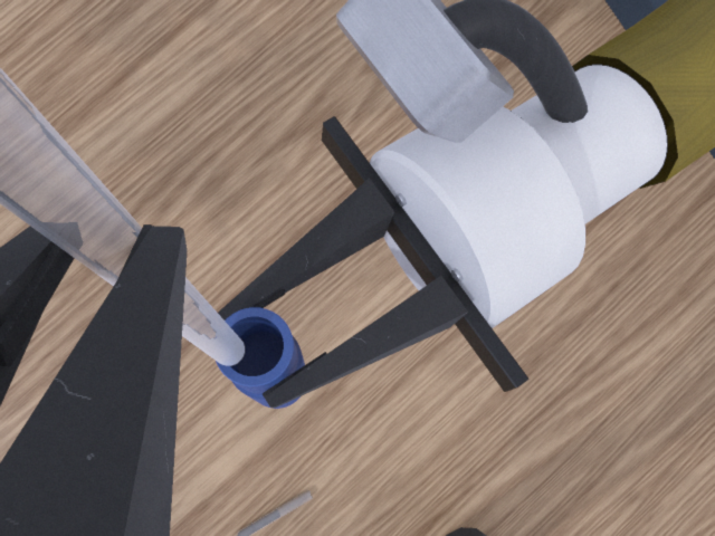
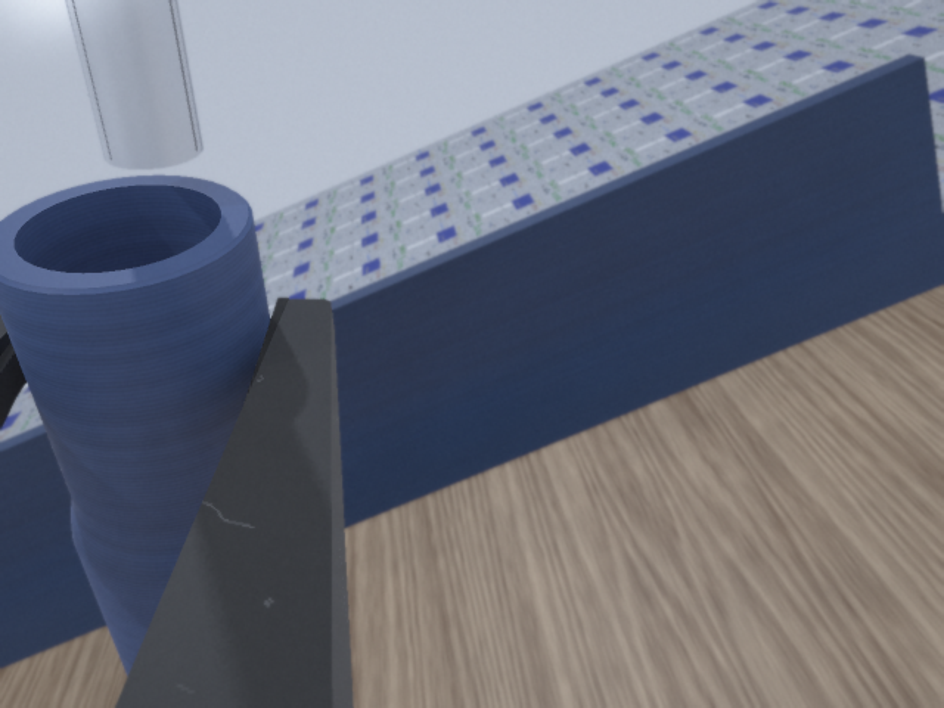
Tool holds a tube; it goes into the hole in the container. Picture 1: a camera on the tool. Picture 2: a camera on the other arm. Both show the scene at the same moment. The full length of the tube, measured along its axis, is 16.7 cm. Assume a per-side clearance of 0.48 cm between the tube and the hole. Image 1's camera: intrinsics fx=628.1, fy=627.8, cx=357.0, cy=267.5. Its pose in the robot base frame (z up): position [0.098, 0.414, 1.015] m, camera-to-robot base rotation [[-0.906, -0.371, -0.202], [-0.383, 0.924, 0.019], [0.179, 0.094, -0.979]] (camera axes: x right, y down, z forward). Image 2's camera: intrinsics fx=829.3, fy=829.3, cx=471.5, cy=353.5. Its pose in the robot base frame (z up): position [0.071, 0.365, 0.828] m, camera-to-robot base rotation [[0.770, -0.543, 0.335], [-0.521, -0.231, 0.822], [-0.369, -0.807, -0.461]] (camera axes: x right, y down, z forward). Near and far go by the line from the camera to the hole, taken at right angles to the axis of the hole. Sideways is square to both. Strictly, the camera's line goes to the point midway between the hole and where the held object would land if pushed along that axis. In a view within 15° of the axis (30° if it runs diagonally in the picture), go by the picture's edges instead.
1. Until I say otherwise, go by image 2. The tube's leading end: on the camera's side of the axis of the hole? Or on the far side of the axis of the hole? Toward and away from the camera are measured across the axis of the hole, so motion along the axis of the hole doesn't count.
far side

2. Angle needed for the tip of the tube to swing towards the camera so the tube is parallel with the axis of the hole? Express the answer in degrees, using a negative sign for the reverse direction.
0

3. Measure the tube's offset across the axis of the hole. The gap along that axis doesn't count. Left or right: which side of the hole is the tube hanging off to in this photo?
right

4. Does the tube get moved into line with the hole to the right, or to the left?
left

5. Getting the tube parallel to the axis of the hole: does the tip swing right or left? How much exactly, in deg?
1° right
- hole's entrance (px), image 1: x=253, y=346
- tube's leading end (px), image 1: x=229, y=350
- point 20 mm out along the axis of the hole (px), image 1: x=245, y=335
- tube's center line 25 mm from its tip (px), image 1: x=214, y=336
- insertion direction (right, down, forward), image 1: [-0.05, 0.27, 0.96]
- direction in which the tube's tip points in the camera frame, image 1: [-0.03, 0.28, 0.96]
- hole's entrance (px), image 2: x=120, y=224
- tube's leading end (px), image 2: x=154, y=151
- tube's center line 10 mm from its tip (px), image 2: x=133, y=51
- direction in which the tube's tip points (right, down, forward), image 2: [-0.02, 0.82, 0.57]
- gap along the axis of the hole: 4.9 mm
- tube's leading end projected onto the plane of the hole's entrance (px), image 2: x=164, y=195
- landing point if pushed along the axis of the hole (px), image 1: x=231, y=352

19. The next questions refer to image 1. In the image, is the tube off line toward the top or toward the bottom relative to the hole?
Toward the bottom

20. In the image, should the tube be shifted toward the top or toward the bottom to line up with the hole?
Toward the top
